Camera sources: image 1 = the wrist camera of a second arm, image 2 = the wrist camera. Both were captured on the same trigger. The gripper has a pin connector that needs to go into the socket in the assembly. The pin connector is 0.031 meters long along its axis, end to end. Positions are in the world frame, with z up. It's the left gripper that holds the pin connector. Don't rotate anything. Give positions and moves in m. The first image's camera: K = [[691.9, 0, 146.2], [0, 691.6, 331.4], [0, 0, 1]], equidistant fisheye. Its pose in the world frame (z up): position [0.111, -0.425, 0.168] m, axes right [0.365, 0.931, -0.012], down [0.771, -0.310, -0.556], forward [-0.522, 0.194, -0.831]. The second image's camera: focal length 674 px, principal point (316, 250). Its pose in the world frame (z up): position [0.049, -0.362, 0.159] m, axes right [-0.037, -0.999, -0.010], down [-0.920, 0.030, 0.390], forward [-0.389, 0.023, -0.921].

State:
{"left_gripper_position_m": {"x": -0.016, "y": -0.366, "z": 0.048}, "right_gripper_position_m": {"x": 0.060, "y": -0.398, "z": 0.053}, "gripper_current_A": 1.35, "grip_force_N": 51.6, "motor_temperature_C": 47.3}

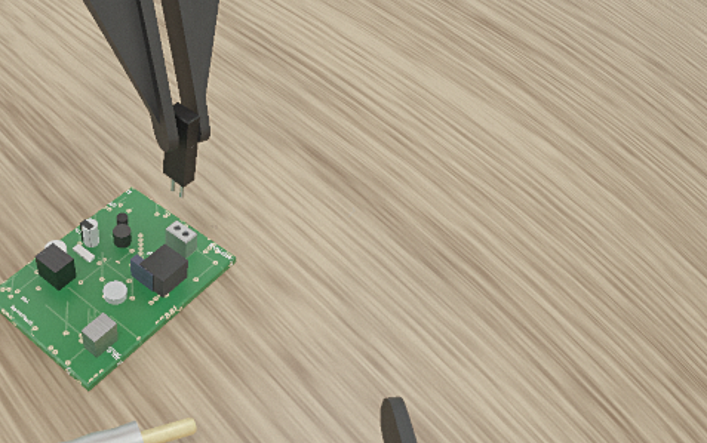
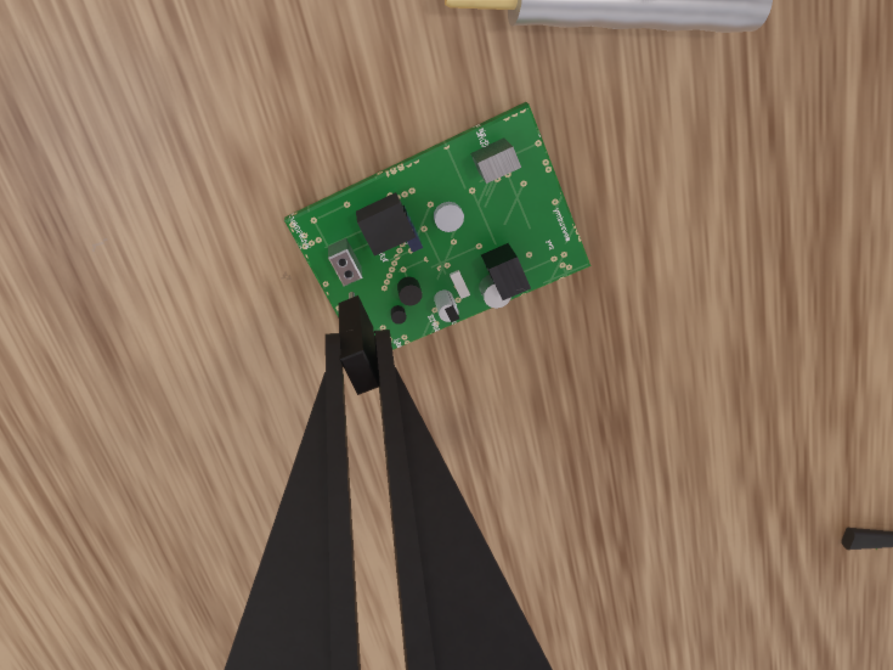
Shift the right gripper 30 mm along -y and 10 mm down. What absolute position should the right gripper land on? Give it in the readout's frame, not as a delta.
{"x": 0.060, "y": -0.428, "z": 0.043}
